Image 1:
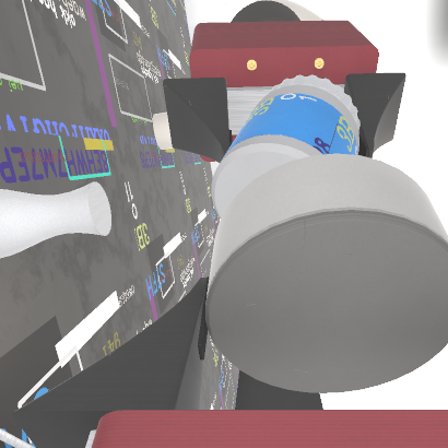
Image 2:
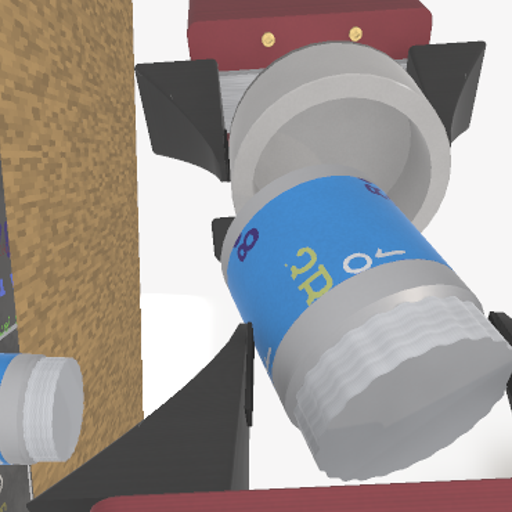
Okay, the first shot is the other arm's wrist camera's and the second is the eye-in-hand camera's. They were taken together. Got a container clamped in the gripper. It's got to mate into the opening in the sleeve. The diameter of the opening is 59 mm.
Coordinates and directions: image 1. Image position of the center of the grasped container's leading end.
[274, 208]
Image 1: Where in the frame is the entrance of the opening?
[324, 255]
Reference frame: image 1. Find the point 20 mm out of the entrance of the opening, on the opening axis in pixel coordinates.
[318, 219]
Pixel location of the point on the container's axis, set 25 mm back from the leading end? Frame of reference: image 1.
[289, 172]
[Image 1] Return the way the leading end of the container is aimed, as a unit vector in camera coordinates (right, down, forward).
[-0.26, 0.70, -0.66]
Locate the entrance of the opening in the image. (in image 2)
[342, 188]
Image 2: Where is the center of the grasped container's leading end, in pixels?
[304, 241]
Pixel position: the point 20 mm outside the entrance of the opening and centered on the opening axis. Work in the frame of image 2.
[354, 222]
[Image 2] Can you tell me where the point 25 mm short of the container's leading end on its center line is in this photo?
[341, 298]
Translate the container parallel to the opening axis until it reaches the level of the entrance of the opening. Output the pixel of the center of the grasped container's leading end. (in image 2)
[293, 192]
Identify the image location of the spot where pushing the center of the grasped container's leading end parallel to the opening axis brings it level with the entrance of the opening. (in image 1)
[275, 255]
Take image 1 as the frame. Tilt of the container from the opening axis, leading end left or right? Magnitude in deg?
15.6 degrees left
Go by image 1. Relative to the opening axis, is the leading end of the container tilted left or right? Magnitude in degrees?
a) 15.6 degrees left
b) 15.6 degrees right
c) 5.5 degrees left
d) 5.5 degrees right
a
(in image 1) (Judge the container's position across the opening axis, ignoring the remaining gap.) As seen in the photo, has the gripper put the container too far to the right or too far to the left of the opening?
It has put it too far to the left.
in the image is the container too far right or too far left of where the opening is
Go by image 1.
too far left
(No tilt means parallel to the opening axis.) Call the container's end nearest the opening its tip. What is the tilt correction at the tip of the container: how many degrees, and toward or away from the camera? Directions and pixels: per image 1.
1.9° toward the camera
